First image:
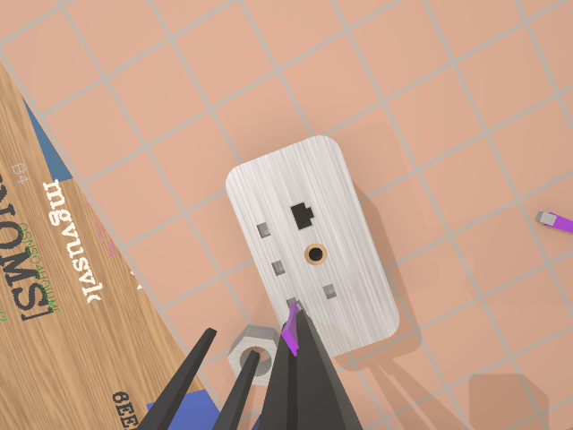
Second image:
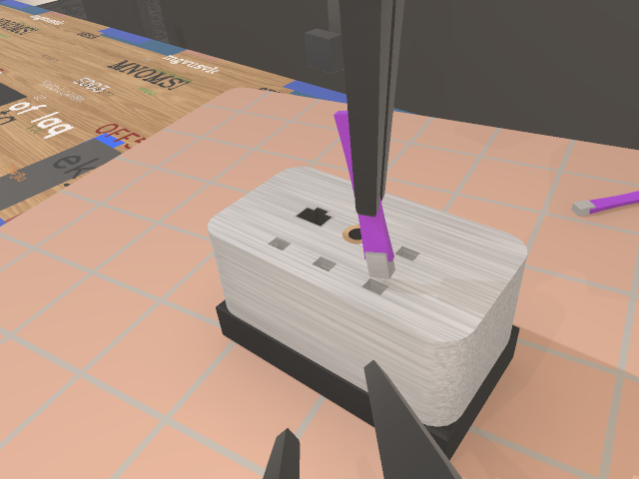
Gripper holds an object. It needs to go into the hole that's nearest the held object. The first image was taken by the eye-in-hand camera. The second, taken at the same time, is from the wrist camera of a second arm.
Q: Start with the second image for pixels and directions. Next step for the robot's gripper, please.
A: Swing the object's back end 9° right and 6° closer to the camera, pivoting on its leading end. Turn it 11° clockwise, as seen from its back end. Shift the object 2.3 mm left and 1.5 mm closer to the camera. Then slide it straight in.
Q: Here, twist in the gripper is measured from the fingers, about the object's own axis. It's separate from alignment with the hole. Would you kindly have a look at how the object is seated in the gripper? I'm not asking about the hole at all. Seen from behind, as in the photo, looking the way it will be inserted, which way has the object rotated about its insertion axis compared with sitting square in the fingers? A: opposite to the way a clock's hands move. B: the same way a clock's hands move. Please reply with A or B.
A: B
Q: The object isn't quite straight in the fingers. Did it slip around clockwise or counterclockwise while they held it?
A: It slipped around clockwise, 8 degrees.
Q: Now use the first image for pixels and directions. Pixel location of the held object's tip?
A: [298, 308]
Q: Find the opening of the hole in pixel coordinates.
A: [292, 304]
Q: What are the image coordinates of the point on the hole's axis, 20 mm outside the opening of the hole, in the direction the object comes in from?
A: [293, 322]
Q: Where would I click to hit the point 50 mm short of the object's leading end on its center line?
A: [291, 340]
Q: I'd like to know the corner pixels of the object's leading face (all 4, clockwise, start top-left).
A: [290, 304], [299, 299], [306, 311], [298, 316]
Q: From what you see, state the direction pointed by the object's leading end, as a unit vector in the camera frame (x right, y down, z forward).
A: [0.07, 0.05, 1.00]
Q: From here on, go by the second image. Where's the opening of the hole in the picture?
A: [375, 286]
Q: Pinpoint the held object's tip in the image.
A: [382, 273]
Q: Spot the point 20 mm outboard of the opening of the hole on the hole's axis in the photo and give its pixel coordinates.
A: [374, 235]
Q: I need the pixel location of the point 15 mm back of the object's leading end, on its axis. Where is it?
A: [374, 232]
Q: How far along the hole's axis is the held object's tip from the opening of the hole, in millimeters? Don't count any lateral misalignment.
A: 3.9 mm
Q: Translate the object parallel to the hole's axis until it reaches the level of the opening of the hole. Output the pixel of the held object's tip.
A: [382, 283]
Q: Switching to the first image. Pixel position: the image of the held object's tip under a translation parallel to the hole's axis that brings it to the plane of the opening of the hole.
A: [298, 305]
